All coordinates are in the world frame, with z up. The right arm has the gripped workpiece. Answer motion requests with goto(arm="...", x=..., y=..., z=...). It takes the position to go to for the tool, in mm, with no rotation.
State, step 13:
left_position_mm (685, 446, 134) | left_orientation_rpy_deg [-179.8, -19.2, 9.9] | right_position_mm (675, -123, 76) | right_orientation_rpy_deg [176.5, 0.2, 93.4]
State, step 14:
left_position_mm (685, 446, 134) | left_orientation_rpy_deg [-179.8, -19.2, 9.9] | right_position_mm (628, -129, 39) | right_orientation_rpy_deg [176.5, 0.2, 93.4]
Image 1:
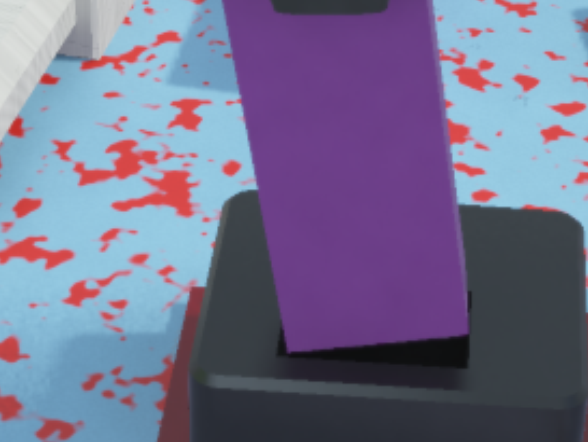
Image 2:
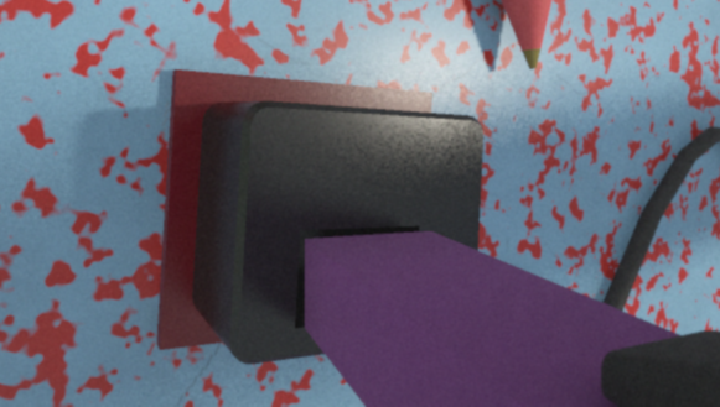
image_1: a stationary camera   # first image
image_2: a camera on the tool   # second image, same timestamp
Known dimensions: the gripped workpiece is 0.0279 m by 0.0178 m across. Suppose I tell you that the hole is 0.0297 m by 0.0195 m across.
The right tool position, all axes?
(628, -129, 39)
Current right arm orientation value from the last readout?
[176.5, 0.2, 93.4]
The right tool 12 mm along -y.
goto(arm="right", x=628, y=-141, z=39)
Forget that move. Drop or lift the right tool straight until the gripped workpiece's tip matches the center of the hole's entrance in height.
goto(arm="right", x=628, y=-129, z=37)
